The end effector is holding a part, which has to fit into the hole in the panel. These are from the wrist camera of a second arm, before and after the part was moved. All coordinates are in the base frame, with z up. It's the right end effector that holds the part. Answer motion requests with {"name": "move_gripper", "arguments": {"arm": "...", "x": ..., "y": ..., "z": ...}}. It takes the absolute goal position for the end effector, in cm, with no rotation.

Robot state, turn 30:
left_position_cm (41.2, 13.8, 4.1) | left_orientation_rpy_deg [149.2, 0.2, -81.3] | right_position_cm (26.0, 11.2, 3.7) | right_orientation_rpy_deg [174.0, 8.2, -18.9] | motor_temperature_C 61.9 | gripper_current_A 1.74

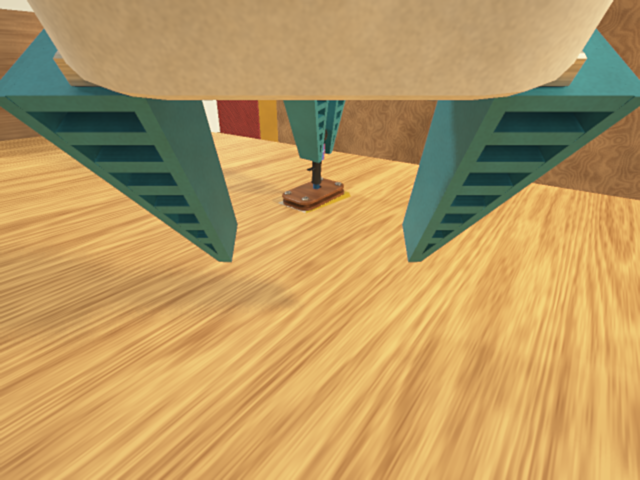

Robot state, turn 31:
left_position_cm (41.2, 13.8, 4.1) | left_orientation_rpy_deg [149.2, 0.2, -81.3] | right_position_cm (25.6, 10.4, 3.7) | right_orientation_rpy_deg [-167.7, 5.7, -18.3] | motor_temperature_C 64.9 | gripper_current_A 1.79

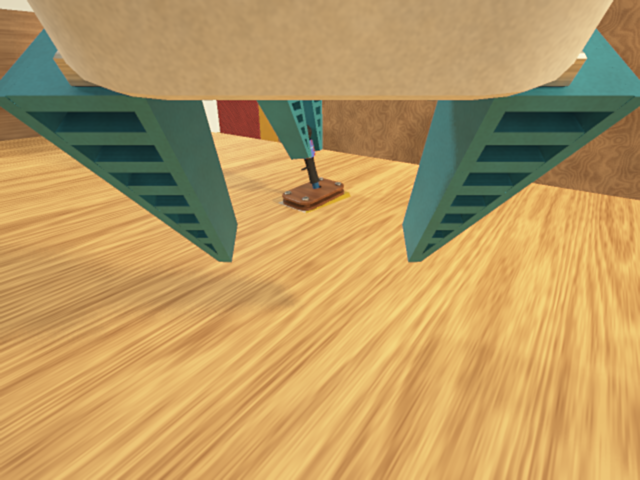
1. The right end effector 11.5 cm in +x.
{"name": "move_gripper", "arguments": {"arm": "right", "x": 37.1, "y": 10.4, "z": 3.7}}
